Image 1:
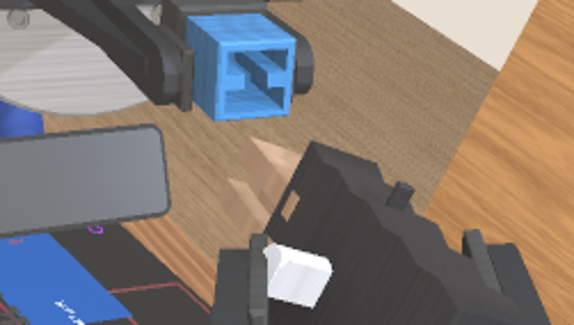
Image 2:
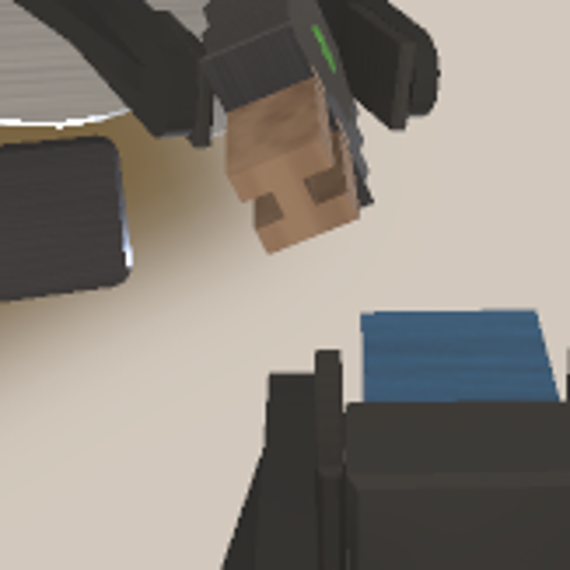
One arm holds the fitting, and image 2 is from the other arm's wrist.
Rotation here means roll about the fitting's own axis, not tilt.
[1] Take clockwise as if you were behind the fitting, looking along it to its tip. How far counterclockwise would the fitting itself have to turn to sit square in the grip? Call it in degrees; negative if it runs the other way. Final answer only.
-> 29

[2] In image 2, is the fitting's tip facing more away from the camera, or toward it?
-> toward

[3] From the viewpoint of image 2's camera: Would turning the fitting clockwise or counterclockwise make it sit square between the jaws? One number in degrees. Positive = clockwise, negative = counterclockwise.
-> 29
